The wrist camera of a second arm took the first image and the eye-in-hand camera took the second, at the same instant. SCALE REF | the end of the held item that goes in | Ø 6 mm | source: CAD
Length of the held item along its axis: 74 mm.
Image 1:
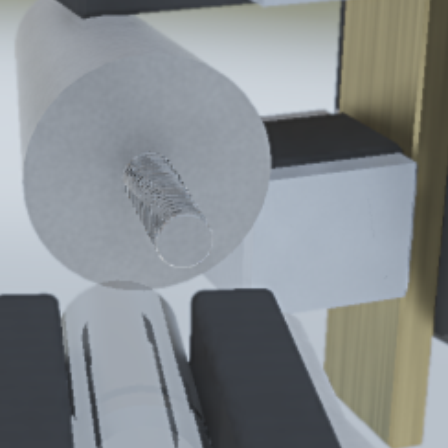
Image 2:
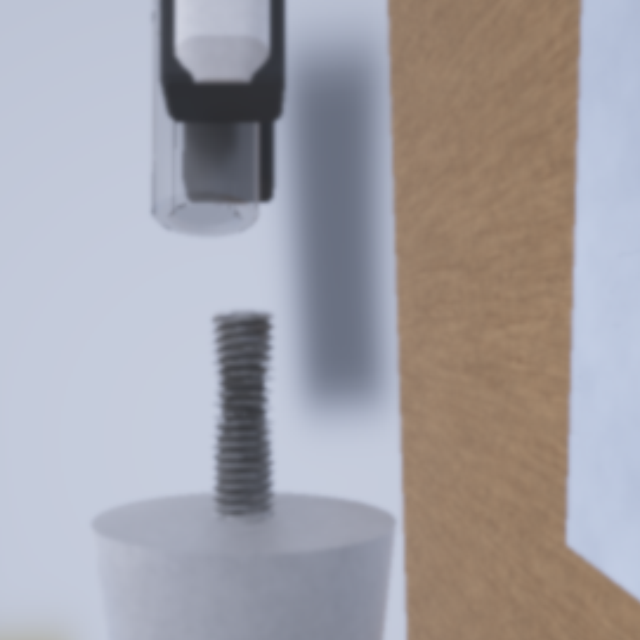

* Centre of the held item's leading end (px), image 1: (185, 242)
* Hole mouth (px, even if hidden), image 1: (117, 334)
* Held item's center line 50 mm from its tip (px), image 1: (100, 93)
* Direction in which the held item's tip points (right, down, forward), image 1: [0.11, 0.34, -0.93]
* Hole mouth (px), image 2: (205, 219)
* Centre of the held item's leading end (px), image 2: (242, 313)
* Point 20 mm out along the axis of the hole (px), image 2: (204, 409)
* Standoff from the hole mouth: 12 mm
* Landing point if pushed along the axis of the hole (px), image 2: (242, 186)
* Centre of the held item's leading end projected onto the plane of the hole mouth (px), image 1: (201, 292)
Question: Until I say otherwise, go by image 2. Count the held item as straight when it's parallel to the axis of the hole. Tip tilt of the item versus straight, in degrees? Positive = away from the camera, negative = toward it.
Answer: -5°
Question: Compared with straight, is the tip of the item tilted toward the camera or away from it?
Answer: The tip is tilted 5° toward the camera.
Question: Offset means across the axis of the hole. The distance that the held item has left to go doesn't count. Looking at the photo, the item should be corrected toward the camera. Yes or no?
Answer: No
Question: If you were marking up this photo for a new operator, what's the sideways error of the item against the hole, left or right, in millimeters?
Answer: Right, 4 mm
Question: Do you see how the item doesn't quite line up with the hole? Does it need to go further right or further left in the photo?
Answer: It needs to go further left.
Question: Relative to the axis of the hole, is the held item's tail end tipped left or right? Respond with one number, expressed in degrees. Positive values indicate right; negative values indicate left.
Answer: 1
